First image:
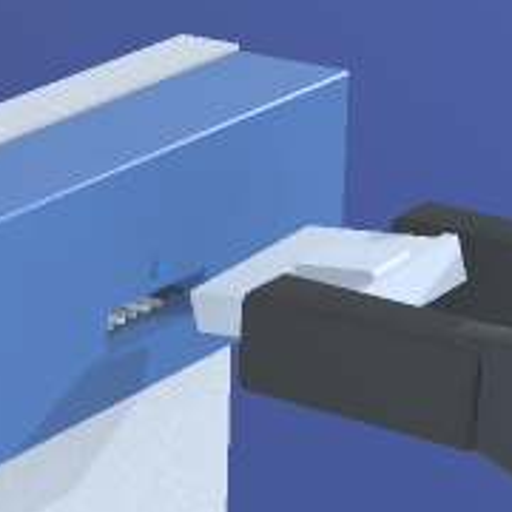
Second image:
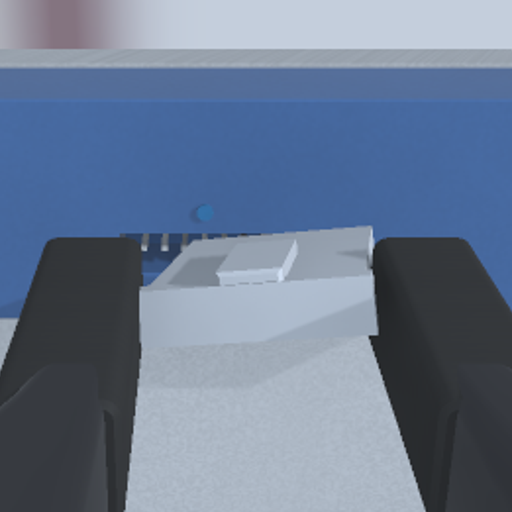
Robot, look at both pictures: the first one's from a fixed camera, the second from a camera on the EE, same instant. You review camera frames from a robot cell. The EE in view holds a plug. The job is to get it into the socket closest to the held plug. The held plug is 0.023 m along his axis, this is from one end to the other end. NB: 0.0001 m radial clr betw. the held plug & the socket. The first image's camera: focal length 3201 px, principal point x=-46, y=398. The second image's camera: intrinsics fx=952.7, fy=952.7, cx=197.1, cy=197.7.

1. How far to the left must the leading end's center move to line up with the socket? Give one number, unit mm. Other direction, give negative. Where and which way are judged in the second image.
9.2

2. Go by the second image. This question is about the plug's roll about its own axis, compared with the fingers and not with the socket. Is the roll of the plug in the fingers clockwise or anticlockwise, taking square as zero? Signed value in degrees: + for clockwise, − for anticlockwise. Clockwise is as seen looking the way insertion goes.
-7.5

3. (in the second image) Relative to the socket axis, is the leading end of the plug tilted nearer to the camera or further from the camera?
further

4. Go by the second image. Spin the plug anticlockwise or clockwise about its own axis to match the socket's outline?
clockwise

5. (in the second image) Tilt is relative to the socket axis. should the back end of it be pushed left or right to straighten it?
right

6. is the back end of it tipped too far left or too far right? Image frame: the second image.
left

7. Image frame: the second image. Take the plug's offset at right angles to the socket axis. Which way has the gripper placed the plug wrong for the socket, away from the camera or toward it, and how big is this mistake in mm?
Toward the camera, 2.0 mm.
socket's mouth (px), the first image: x=157, y=311
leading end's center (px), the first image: x=252, y=277
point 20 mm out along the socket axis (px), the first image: x=306, y=346
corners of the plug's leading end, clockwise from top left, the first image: x=187, y=291, x=306, y=225, x=315, y=264, x=196, y=331
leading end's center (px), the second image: x=283, y=254
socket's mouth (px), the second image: x=204, y=253
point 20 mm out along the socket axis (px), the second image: x=206, y=331
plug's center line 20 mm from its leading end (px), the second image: x=257, y=304
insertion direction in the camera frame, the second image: [0.00, -0.35, 0.94]
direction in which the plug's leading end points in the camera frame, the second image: [0.21, -0.18, 0.96]
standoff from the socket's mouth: 7.2 mm
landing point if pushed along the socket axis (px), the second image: x=278, y=229
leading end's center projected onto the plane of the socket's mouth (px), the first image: x=200, y=265
